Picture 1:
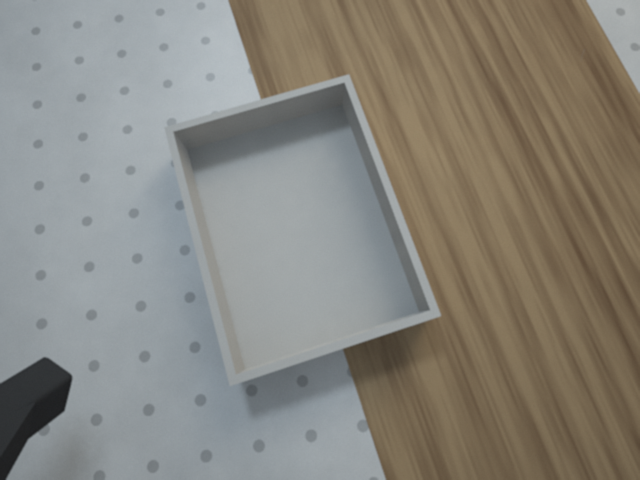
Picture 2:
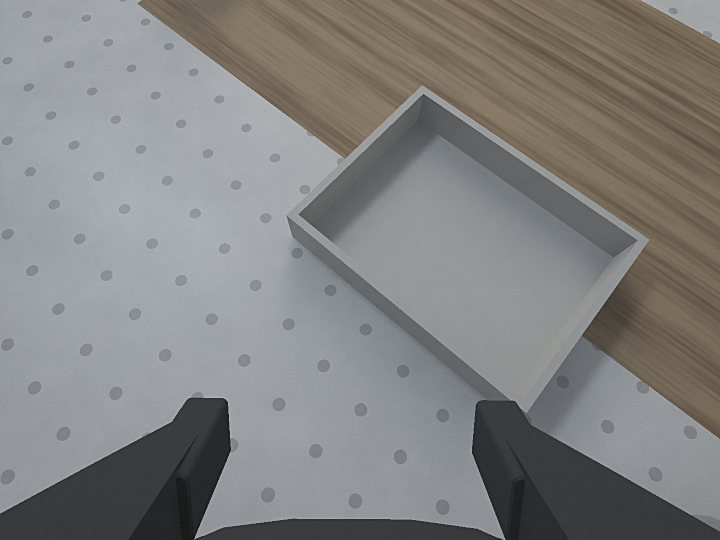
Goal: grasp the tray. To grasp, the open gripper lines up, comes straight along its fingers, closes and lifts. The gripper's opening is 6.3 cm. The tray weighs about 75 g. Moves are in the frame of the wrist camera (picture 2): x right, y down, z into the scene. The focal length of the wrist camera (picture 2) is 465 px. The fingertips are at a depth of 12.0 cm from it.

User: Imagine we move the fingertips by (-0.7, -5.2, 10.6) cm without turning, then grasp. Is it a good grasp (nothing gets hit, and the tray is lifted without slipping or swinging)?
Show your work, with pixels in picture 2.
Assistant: Open fingertips: (276, 244) and (405, 246)
Their height above the table: 1.4 cm
Way in: clear.
The fingers overlap it by 1.7 cm from their tips.
Width at the pads: 3.0 cm
Once gripped, the pads press on it head-on.
Weight: about 75 g
Center of mass: (459, 242)
The pads can hold that.
Answer: Yes.
